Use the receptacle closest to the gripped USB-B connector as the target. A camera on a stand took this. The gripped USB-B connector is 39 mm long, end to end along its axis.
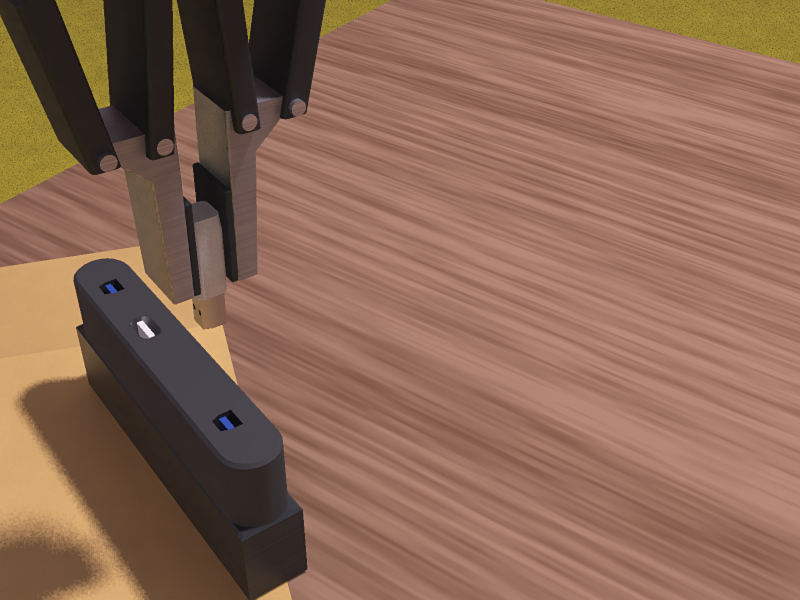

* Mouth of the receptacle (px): (226, 421)
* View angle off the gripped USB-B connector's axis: 52 deg
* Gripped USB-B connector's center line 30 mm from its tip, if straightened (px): (198, 237)
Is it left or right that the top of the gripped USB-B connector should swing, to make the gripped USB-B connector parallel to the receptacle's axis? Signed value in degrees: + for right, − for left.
-1
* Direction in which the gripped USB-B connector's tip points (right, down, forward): [-0.03, 0.80, 0.60]
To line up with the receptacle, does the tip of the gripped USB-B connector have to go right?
Yes
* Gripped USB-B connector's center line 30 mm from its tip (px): (201, 237)
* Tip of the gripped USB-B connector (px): (209, 320)
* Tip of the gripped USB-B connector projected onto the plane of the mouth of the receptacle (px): (222, 416)
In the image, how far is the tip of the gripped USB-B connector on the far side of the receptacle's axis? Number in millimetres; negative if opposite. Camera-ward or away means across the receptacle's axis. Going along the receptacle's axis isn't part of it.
2.7
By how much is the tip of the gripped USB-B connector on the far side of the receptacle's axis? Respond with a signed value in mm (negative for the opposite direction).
2.7
